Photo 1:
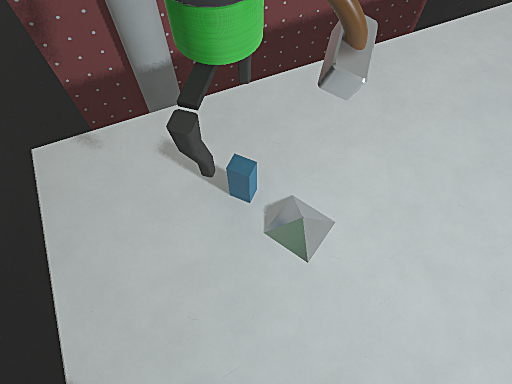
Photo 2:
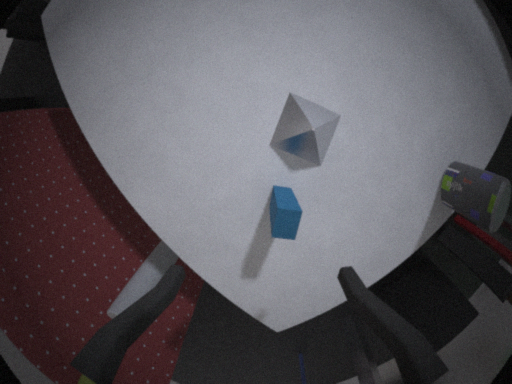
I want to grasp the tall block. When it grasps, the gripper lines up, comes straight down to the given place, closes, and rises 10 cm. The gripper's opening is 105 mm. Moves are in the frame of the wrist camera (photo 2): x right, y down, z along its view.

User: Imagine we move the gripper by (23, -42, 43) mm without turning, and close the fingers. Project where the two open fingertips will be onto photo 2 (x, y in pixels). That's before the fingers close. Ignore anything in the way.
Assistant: (225, 207) and (344, 207)

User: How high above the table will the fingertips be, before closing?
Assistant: 46 mm

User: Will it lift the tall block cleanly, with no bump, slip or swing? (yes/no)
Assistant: yes

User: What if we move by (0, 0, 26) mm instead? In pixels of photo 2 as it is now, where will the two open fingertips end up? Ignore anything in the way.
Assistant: (195, 259) and (325, 260)
